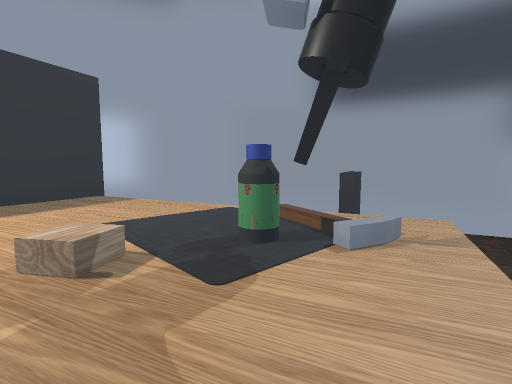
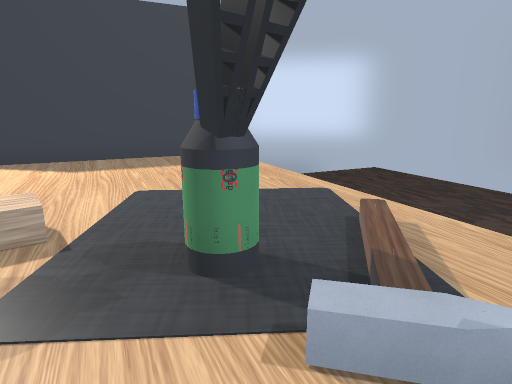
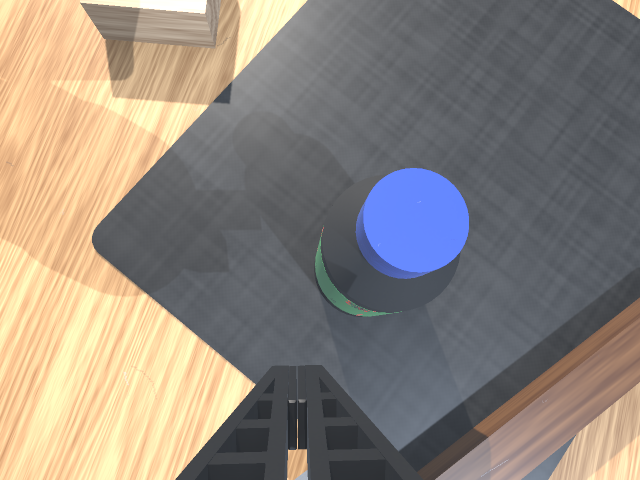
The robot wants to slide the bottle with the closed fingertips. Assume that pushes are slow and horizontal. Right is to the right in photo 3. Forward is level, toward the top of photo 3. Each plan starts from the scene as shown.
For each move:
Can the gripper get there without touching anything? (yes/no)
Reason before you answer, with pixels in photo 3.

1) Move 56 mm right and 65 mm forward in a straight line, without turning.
Path of the gripper's tip: (297, 386) to (476, 169)
Height above the table: 84 mm to 84 mm
After 33 mm, a finger hits the bottle at (393, 278).
Answer: no

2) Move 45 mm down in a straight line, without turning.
Path of the gripper's tip: (297, 386) to (297, 371)
Height above the table: 84 mm to 40 mm
Nothing is in the way.
Answer: yes

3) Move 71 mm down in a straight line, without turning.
Path of the gripper's tip: (297, 386) to (297, 366)
Height above the table: 84 mm to 13 mm
Nothing is in the way.
Answer: yes
